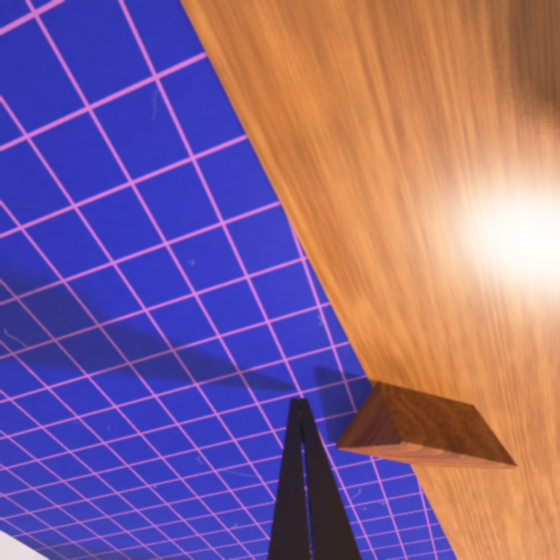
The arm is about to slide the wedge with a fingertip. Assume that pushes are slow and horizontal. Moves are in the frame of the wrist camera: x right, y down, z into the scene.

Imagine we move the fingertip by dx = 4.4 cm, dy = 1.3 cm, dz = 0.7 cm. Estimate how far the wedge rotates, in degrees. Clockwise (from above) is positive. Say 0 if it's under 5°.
0

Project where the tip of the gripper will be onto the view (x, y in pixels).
(381, 418)

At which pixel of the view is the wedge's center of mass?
(417, 435)
